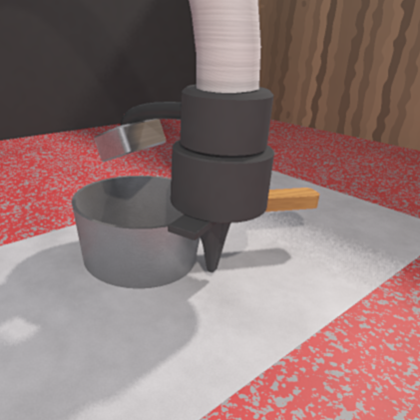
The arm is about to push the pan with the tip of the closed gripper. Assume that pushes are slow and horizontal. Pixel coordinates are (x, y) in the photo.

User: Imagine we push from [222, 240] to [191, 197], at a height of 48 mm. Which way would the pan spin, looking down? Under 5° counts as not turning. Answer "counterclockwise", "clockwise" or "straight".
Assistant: counterclockwise
